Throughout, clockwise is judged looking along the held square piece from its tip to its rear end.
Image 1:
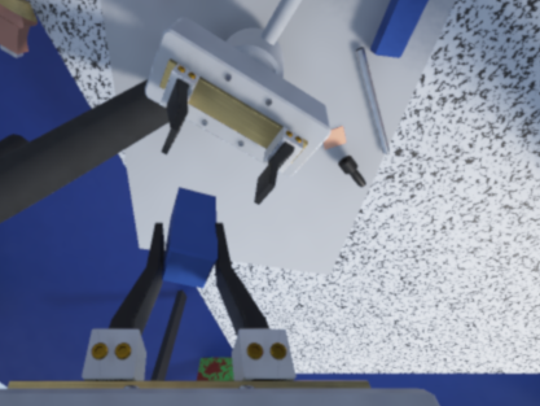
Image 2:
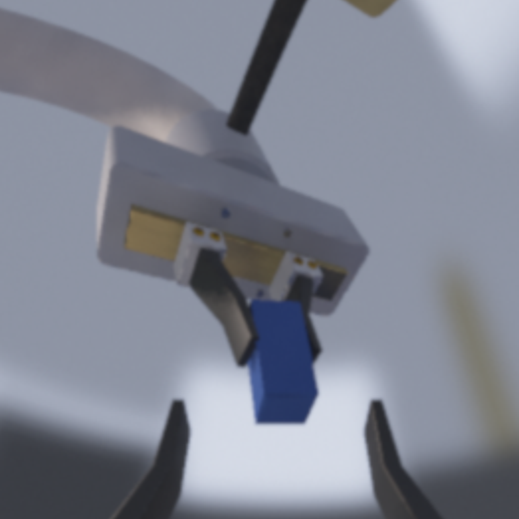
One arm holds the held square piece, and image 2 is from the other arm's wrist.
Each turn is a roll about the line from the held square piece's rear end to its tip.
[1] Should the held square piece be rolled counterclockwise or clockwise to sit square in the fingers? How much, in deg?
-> 15° clockwise
